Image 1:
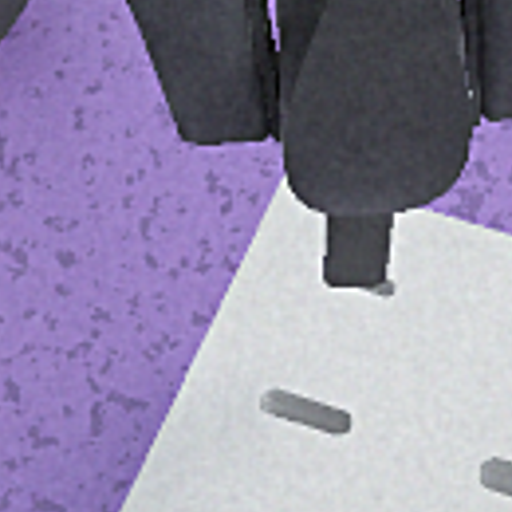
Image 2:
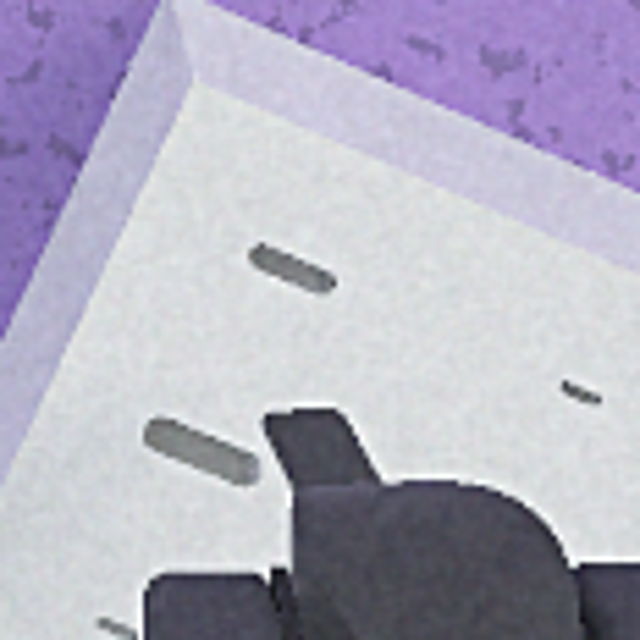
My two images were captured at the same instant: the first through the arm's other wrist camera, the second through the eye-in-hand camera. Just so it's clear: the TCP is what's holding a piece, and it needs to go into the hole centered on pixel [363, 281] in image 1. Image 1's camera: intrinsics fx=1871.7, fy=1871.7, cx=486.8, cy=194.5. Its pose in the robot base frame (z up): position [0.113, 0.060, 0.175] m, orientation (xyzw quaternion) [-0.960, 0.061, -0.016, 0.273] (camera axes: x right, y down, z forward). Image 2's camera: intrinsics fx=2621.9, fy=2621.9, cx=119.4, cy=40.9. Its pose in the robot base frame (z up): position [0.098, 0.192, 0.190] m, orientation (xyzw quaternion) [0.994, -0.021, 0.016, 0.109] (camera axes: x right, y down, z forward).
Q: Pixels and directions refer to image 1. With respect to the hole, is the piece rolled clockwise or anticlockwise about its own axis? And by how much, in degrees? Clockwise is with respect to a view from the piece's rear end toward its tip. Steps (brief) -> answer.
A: Across its tip, its midline runs from (328, 283) to (380, 281)
Matched to the hole, that would run from (330, 273) to (379, 291)
So it's rolled about 25° anticlockwise
Answer: Anticlockwise, 25 degrees
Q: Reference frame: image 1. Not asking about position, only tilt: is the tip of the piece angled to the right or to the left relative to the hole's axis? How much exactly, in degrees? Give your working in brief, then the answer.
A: Tip at (354, 282)
30 mm back along its center line: (370, 79)
If it were straight, that would be at (327, 69)
The difference has a component of 42.2 px to the right
At about 14.64 px/mm, that's 42.2 / 14.64 = 2.9 mm
Its rear end leans asin(2.9 / 30) = 6° that way, so its tip points to the left
Answer: Left, 6 degrees
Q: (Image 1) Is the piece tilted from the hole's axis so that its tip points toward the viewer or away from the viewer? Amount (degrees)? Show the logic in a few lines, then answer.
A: Tip at (354, 282)
30 mm back along its center line: (370, 79)
If it were straight, that would be at (327, 69)
The difference has a component of 13.6 px toward the viewer
At about 11.9 px/mm, that's 13.6 / 11.9 = 1.1 mm
Its rear end leans asin(1.1 / 30) = 2° that way, so its tip points away from the viewer
Answer: Away, 2 degrees
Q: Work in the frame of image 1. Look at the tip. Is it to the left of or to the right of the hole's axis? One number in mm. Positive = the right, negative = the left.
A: -0.8
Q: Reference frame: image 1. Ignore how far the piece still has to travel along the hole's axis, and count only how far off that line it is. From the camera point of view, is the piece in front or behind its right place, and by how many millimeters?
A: In front, 5.9 mm
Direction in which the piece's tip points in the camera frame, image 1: [-0.10, 0.50, 0.86]
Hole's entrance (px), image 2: (292, 270)
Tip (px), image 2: (300, 415)
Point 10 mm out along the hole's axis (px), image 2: (308, 320)
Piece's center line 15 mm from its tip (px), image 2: (355, 520)
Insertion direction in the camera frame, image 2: [-0.04, -0.22, 0.98]
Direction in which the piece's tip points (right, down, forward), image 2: [-0.13, -0.25, 0.96]
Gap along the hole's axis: 10.4 mm
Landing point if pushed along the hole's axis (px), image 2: (283, 358)
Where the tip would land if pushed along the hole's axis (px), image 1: (362, 340)
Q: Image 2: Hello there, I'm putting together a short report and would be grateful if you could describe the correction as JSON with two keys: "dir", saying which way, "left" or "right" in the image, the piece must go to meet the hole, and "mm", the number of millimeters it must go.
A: {"dir": "right", "mm": 2.2}
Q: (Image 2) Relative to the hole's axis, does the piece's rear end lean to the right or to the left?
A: Right
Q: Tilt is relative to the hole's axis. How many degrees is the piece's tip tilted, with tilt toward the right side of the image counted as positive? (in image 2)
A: -5°
